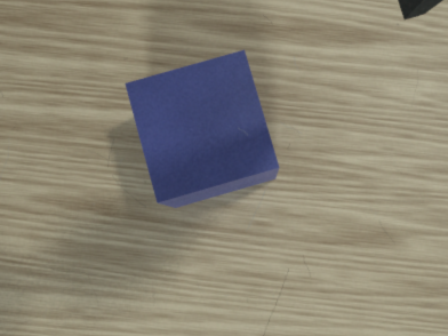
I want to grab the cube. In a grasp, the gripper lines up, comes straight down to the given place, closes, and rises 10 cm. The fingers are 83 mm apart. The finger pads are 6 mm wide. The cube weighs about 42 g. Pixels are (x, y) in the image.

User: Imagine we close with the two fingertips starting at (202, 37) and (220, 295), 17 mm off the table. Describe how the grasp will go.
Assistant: It's held firmly, and lifts cleanly.
